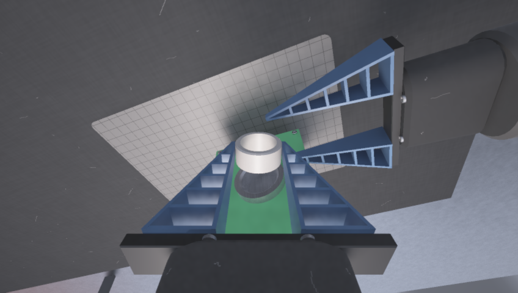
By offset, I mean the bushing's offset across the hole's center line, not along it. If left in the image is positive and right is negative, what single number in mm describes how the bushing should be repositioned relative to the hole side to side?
+5.6 mm
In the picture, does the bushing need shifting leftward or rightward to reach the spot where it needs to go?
It needs shifting leftward.
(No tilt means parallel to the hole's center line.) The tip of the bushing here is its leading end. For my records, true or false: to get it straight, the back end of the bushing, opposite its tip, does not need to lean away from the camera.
True
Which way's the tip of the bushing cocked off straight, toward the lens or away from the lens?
Toward
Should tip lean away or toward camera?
away
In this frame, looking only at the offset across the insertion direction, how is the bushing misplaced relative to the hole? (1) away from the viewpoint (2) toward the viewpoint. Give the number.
2
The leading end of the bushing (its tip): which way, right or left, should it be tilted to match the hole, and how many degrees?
Right, 19.7°
